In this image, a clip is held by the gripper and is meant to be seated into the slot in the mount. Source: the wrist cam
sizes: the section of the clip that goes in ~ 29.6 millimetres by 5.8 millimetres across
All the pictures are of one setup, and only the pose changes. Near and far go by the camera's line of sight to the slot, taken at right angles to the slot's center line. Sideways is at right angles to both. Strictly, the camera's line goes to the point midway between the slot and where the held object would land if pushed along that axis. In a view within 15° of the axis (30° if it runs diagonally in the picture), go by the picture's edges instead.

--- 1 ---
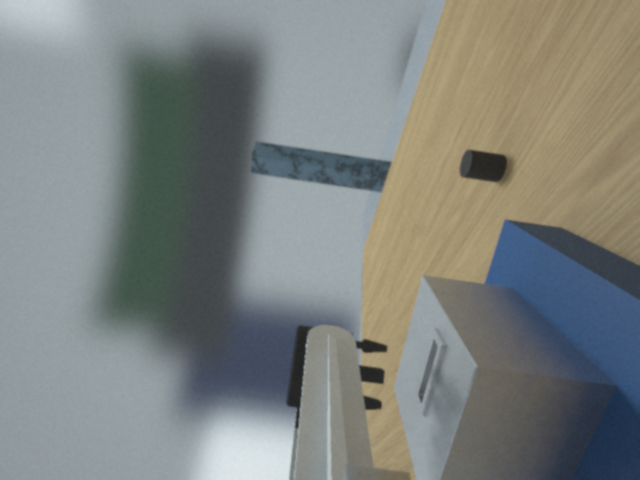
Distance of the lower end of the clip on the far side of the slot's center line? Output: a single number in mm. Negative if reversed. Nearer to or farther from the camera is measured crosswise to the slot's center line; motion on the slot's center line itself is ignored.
3.4

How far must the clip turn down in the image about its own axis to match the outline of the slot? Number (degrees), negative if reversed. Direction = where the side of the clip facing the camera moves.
29

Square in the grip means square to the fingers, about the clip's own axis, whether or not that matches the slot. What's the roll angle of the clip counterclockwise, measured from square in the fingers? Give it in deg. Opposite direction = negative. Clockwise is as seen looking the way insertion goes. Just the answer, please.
29

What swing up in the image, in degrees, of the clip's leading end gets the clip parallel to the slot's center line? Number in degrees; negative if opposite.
0

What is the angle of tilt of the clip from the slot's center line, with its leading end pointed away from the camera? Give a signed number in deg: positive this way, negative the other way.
0

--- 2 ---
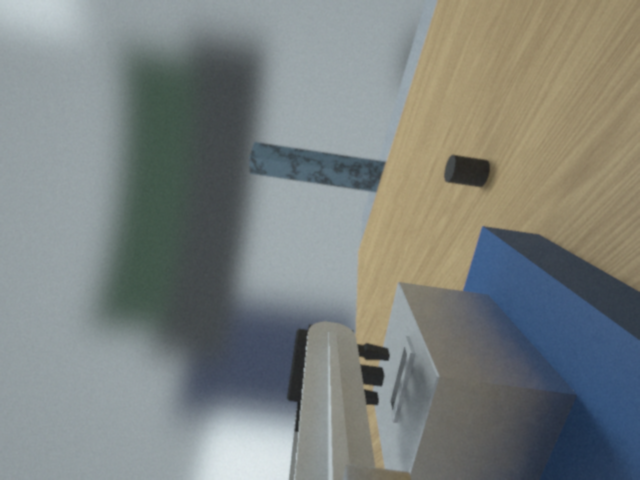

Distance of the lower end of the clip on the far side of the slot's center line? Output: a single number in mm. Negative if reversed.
0.0

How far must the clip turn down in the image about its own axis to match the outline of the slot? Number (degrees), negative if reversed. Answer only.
0

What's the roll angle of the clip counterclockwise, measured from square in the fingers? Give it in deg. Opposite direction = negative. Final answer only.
0

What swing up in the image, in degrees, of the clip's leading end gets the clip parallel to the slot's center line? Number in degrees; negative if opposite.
0

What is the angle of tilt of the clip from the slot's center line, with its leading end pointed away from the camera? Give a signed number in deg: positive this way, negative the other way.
0

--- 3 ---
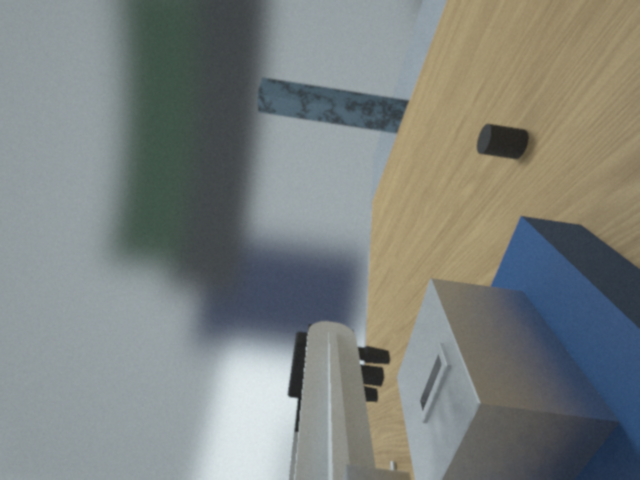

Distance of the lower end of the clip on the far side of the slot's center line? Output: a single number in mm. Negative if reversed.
0.1

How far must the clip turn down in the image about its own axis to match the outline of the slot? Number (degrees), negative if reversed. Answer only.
0

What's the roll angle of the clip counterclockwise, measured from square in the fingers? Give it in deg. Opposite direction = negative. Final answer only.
-9

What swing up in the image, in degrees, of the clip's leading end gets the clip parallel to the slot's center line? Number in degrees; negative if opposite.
0

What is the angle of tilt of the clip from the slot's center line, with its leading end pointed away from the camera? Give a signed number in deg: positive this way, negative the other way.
0

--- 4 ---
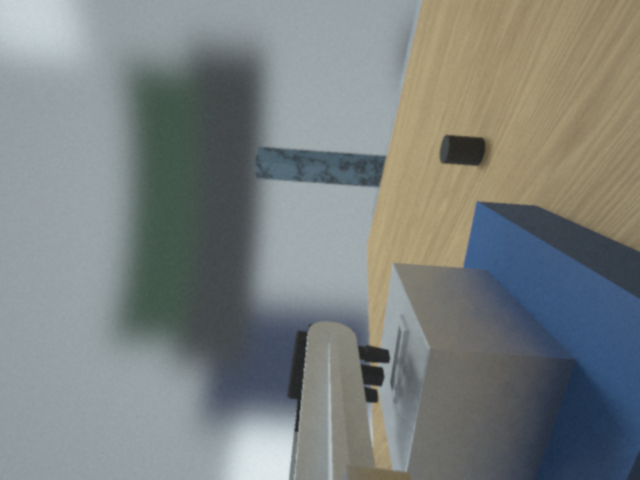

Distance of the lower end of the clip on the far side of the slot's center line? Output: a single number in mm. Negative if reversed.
5.8

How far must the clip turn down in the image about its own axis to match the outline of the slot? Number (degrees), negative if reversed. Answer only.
-7

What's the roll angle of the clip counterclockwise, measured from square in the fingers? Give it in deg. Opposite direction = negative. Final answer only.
-7

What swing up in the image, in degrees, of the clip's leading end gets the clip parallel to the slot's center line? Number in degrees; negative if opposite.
3

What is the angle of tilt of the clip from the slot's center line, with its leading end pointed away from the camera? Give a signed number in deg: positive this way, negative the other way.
3

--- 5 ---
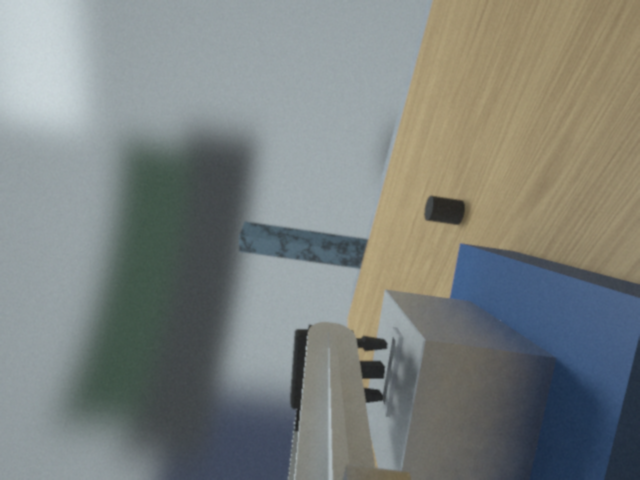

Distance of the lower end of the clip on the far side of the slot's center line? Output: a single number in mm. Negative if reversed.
0.0

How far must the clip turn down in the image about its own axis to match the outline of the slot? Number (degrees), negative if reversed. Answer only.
2

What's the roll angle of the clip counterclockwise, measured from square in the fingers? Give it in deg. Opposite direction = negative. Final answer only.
15

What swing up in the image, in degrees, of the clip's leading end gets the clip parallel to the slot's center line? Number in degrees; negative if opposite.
-6

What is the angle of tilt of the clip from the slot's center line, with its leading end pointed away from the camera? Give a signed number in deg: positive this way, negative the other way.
5

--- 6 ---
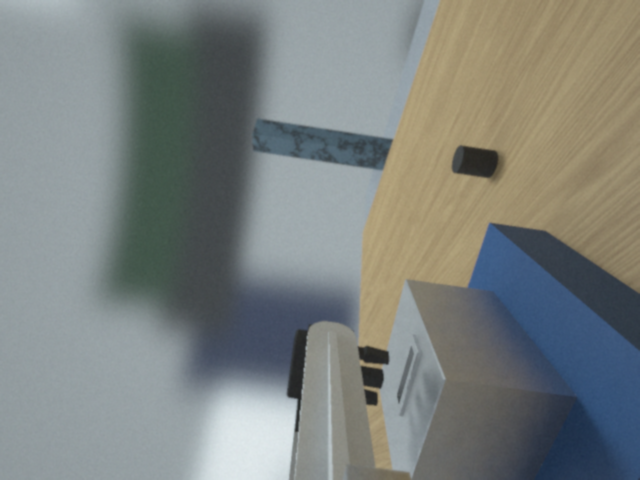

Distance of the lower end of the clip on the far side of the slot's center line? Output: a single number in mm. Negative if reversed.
-7.6

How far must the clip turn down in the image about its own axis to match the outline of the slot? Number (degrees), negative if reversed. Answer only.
-2

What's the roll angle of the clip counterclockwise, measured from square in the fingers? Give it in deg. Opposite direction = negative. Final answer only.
-5

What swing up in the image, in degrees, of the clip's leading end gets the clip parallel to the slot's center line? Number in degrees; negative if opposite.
2

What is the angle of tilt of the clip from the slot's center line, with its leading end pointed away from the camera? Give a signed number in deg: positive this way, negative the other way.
-3

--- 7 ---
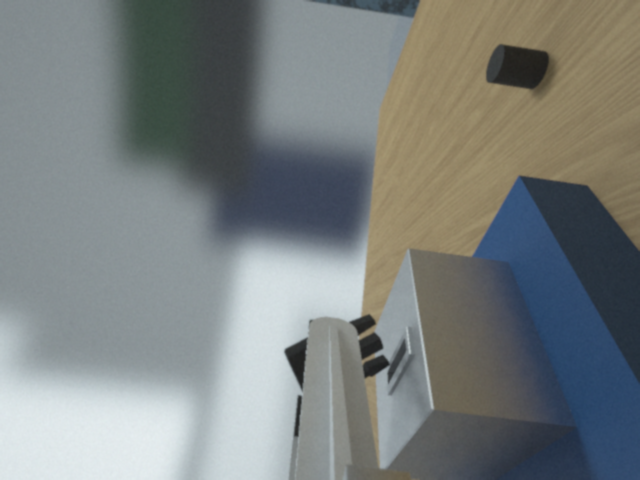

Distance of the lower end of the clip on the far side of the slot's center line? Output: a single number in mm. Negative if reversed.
4.2

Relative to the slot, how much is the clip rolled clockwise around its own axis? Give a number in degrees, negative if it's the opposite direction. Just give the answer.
-24

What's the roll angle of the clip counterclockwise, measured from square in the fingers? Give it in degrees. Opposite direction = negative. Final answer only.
5

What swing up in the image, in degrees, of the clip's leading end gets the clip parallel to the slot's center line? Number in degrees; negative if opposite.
-33

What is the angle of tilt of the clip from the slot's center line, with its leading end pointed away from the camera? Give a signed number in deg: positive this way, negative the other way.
1

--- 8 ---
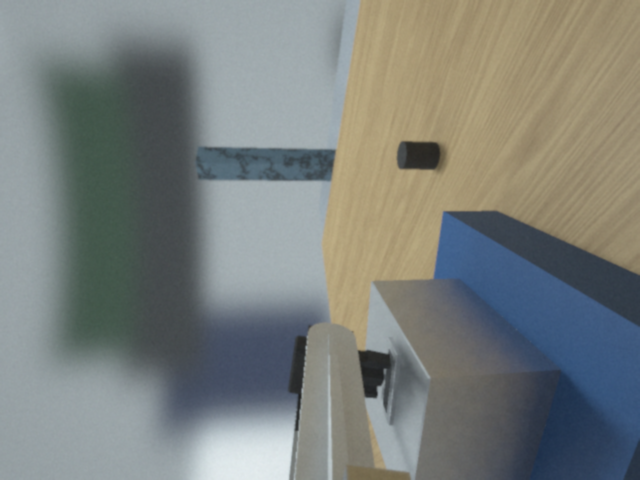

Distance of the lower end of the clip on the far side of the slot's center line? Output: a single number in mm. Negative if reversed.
1.8

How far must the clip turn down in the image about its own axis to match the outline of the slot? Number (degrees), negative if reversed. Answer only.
-20

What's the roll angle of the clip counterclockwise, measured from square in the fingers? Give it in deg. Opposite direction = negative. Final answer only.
-20

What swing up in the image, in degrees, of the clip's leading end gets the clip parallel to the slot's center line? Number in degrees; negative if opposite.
10

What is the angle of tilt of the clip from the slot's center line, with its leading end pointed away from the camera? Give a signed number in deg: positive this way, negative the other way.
-2
